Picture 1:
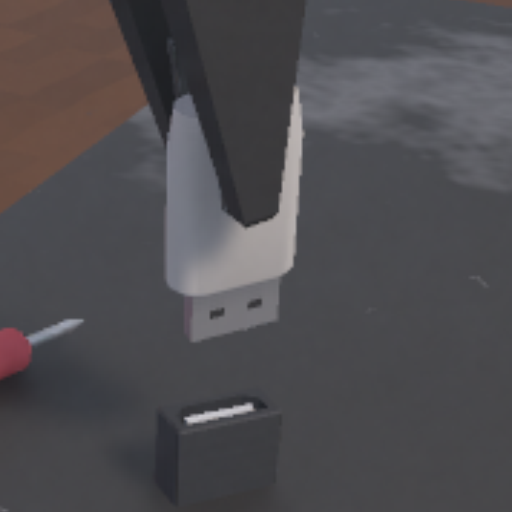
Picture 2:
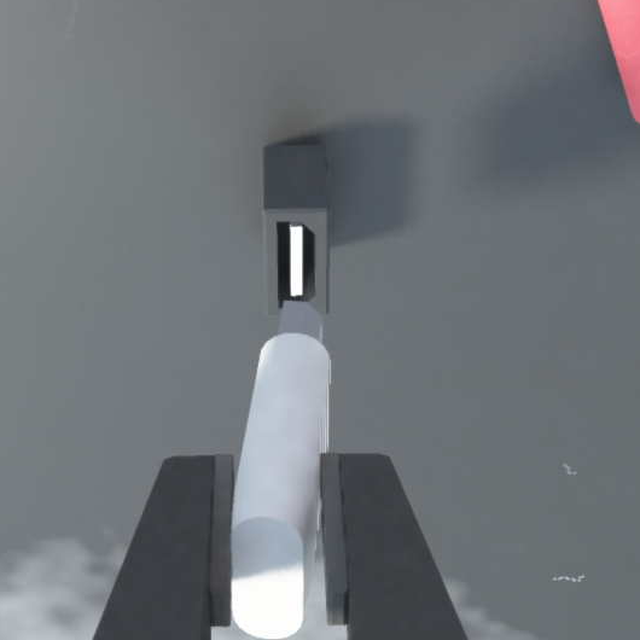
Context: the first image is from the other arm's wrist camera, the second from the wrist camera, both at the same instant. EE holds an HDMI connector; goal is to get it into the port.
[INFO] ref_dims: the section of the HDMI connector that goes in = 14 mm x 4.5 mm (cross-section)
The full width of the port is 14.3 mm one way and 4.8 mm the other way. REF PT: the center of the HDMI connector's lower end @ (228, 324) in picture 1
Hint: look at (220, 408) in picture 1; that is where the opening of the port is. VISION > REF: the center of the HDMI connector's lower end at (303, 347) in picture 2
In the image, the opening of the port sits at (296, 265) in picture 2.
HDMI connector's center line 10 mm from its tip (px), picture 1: (230, 267)
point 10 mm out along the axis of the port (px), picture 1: (223, 350)
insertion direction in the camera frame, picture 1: [-0.06, 0.84, 0.54]
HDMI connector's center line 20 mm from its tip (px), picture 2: (285, 464)
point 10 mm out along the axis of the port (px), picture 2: (298, 320)
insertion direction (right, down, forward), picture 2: [-0.01, -0.66, 0.75]
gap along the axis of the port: 14.1 mm
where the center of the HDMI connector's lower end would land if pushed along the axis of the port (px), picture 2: (300, 269)
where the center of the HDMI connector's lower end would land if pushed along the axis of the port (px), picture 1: (222, 406)
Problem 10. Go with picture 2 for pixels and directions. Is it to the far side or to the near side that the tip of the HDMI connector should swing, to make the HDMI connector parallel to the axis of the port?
near side
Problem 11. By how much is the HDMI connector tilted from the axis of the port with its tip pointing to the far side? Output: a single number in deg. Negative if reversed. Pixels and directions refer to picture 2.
+5
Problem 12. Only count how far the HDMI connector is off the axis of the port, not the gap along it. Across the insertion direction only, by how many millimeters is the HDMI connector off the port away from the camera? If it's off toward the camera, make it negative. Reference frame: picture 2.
+0.7 mm
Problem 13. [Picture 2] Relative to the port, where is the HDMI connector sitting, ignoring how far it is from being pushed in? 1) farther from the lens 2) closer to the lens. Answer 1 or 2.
1
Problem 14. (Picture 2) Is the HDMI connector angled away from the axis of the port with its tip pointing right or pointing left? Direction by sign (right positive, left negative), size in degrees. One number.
+7
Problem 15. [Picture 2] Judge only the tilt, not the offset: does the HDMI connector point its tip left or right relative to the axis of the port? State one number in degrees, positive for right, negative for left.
+7
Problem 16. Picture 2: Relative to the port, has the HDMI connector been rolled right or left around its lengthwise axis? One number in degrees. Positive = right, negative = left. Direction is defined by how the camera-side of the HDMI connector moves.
0
